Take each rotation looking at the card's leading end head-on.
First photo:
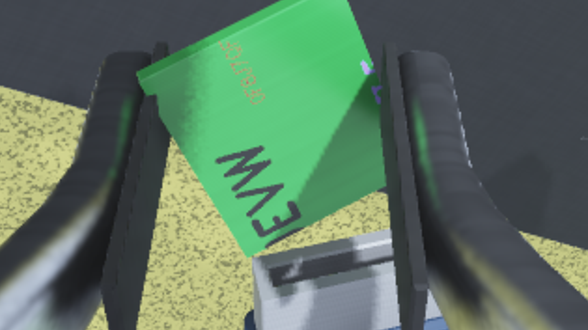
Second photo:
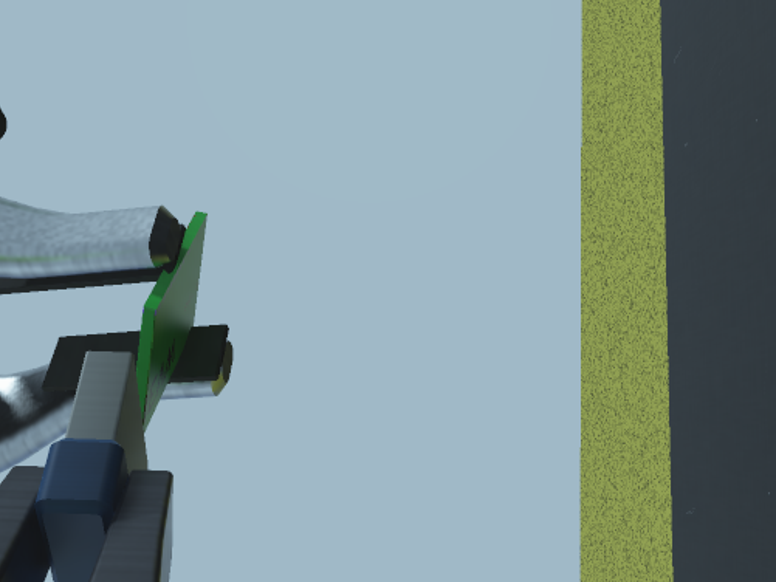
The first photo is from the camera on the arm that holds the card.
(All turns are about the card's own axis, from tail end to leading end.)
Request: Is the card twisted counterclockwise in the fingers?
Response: no

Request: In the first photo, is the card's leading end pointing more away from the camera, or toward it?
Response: away
